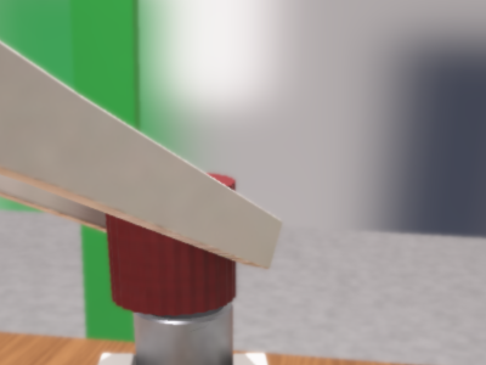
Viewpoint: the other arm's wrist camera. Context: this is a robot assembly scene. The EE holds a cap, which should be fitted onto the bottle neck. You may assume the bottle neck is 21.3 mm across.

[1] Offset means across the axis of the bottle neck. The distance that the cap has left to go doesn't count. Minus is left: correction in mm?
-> 2 mm
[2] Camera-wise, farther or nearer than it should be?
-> Nearer
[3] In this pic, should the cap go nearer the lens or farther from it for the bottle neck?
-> Farther
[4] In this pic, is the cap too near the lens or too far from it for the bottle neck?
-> Too near
